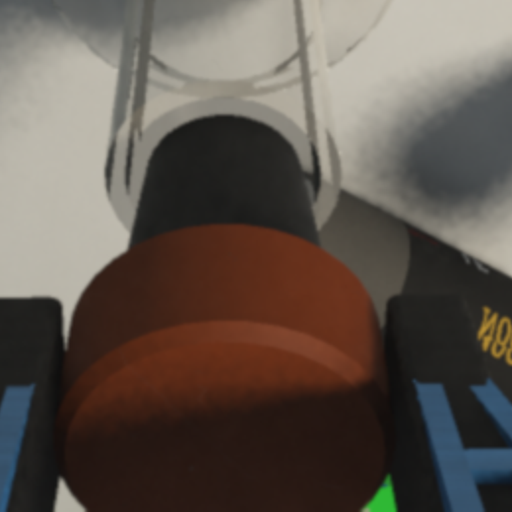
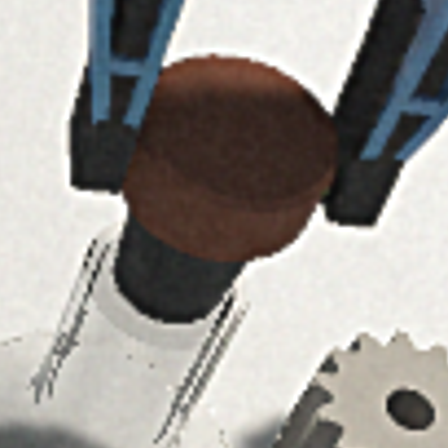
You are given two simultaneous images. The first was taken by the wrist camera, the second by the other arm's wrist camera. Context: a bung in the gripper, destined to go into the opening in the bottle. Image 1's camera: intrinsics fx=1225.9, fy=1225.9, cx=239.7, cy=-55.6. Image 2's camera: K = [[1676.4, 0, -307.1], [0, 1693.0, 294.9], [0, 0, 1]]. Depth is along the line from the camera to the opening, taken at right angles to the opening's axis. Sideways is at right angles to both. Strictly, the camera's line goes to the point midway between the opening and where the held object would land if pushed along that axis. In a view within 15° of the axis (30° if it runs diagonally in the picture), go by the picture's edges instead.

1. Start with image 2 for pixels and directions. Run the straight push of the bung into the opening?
Yes. It's lined up and straight, so slide it straight in.
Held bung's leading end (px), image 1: (224,178)
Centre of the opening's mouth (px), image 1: (223,178)
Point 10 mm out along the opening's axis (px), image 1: (223,248)
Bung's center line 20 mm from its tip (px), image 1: (224,331)
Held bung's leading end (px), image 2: (167,278)
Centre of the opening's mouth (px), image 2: (166,280)
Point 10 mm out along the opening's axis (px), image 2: (186,237)
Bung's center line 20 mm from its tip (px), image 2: (209,189)
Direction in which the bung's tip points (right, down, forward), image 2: [-0.05, 0.57, 0.82]
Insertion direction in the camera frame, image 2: [-0.05, 0.57, 0.82]
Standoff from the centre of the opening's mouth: 0.2 mm
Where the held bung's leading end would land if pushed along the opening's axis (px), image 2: (167,279)
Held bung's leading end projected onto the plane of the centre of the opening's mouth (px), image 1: (224,177)
